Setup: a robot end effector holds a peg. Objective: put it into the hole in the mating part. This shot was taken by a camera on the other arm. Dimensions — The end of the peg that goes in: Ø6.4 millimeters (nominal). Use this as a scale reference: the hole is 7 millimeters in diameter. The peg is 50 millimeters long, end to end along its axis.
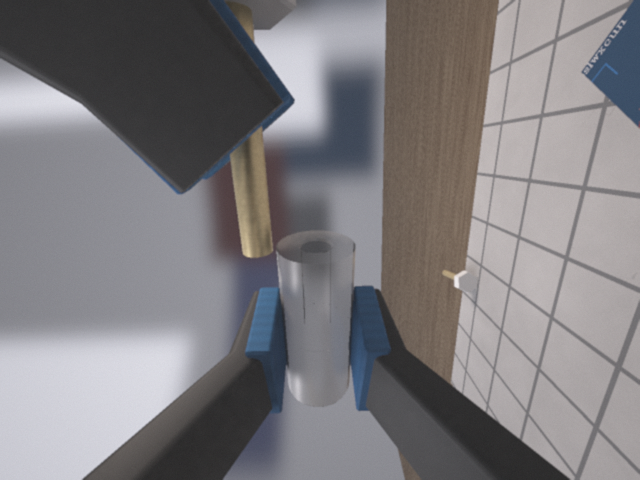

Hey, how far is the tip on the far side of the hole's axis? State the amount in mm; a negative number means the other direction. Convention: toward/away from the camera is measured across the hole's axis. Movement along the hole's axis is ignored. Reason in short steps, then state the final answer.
Tip at [258, 251], hole at [316, 245]
Gap along the axis ≈ 0.3 mm
Pushed straight in, it lands at [258, 252]
Its miss has a component of 3.1 px towards the camera
Scale that way ≈ 1.92 px/mm
Offset = 3.1 / 1.92 = 1.6 mm
Answer: -1.6
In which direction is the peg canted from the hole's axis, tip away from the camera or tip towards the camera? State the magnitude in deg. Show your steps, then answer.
If it were straight, the peg would be seen about 65° from end-on
It's seen about 67° from end-on
Its back end leans 67 - 65 = 2° away from the camera, so its tip points towards the camera
Answer: 2 deg towards
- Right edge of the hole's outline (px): [330, 243]
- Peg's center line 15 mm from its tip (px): [250, 181]
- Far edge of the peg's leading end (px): [259, 245]
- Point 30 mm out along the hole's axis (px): [312, 96]
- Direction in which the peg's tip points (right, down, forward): [0.01, 0.93, 0.37]
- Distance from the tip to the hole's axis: 13.0 mm
